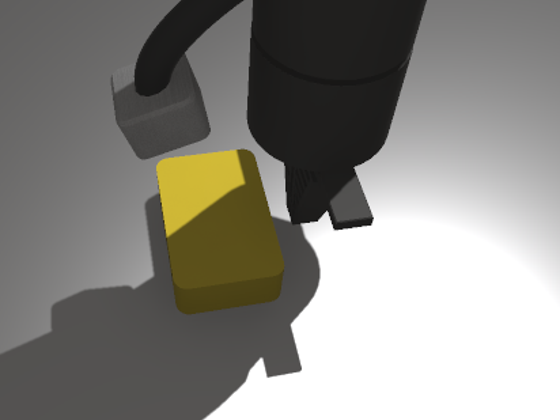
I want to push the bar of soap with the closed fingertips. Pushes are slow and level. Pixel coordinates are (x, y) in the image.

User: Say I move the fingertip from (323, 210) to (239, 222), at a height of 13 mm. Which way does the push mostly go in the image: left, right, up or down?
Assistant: left

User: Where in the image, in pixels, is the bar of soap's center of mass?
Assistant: (217, 227)

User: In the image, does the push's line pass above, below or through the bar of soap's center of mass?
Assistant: Through it

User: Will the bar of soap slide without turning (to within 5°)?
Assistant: Yes
